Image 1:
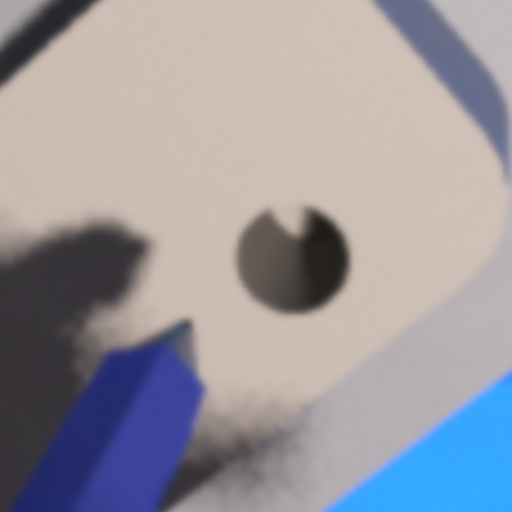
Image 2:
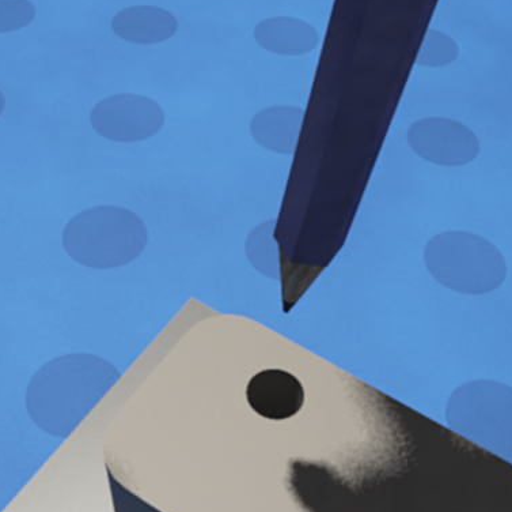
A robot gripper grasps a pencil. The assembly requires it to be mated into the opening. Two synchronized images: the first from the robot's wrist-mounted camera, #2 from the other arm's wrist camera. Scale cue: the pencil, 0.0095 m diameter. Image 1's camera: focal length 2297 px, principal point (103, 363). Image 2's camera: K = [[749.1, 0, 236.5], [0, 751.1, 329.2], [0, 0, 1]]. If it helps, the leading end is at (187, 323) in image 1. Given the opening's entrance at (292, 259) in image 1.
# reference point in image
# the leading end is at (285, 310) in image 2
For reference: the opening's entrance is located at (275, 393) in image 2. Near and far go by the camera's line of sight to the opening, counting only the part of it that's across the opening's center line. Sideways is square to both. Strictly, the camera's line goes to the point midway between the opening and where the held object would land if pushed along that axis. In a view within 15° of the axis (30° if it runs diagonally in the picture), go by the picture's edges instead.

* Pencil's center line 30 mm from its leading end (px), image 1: (110, 465)
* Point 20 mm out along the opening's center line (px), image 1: (271, 318)
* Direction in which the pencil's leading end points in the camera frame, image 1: [0.22, -0.36, 0.91]
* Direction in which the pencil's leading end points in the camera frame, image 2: [-0.13, 0.55, 0.83]
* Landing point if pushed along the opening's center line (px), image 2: (264, 422)
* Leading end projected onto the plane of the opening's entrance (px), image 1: (237, 218)

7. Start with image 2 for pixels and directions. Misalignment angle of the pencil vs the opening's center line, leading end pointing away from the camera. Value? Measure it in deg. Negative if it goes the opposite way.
1

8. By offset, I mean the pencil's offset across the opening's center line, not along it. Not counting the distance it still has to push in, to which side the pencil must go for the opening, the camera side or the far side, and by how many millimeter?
To the far side, 6.8 mm.

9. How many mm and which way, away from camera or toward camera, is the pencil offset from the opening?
6.8 mm toward the camera.
